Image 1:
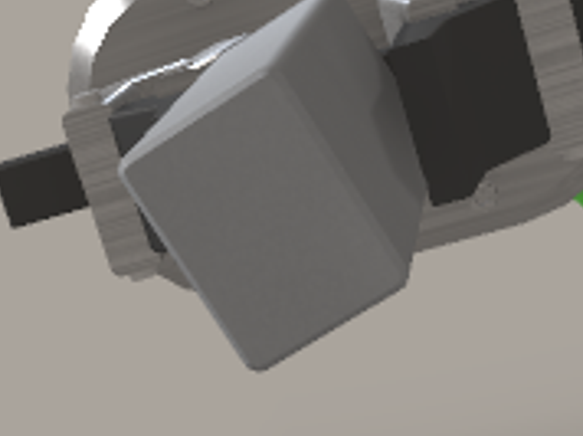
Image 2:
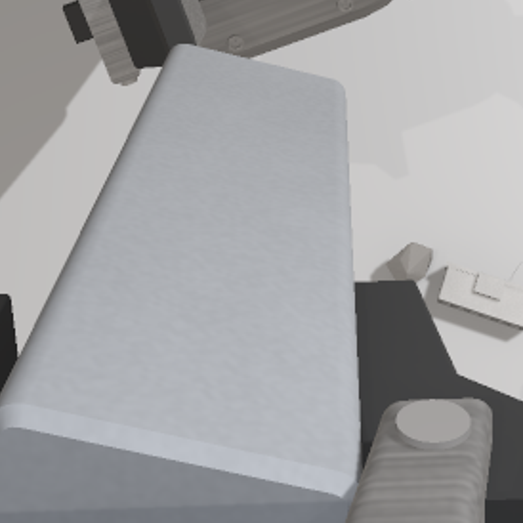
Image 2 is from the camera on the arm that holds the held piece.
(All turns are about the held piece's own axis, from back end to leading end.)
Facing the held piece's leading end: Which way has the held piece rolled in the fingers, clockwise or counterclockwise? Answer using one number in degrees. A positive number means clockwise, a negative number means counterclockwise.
-16

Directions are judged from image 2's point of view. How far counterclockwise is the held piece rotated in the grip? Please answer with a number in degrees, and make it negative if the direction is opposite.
-16

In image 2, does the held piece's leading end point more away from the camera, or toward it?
Away

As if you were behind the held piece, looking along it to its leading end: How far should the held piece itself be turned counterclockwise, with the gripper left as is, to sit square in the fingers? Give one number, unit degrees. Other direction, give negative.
+16

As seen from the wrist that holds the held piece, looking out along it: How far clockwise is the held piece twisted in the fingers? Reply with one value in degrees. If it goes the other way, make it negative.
+16
